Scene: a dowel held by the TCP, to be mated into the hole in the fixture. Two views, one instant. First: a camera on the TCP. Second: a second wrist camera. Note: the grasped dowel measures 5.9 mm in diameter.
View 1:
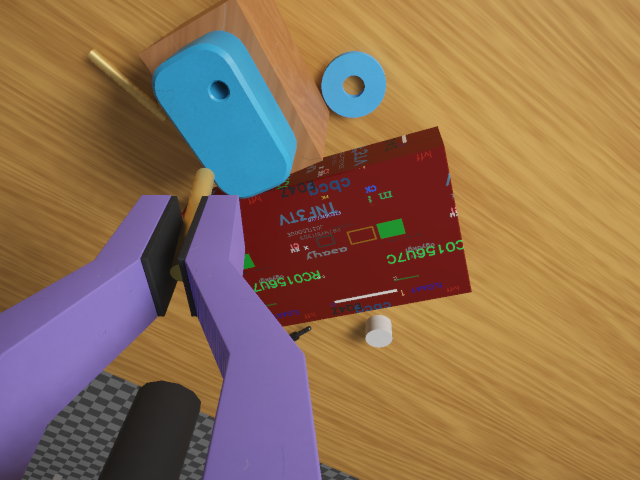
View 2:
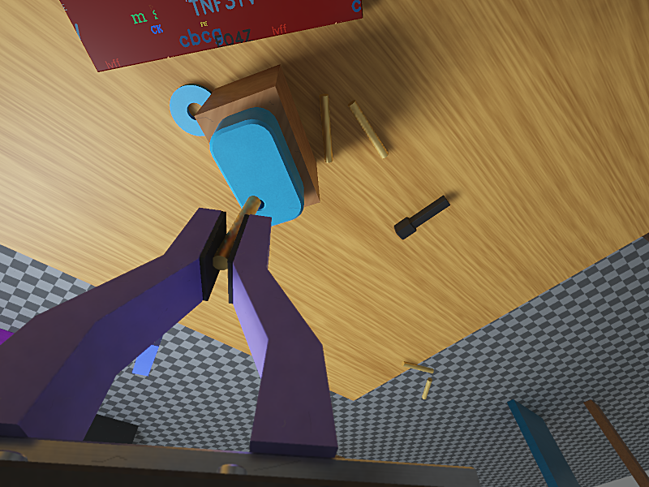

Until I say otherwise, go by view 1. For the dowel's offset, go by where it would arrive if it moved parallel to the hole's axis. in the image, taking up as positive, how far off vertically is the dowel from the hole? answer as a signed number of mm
-18 mm
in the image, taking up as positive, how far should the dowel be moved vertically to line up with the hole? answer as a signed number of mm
+18 mm
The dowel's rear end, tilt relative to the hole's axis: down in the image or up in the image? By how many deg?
3 degrees down
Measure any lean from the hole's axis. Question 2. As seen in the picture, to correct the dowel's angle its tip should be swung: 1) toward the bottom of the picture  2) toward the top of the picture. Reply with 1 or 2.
1
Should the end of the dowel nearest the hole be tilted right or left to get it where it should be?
right
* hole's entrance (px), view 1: (218, 91)
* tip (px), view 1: (205, 175)
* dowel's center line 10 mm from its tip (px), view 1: (201, 193)
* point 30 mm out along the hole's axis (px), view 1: (193, 125)
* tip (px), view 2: (254, 201)
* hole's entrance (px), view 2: (258, 204)
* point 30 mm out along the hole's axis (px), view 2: (252, 238)
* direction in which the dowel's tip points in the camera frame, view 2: [0.06, -0.55, 0.83]
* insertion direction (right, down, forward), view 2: [-0.07, -0.61, 0.79]
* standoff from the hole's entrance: 27 mm
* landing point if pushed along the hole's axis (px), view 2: (259, 173)
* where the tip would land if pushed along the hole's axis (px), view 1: (225, 140)
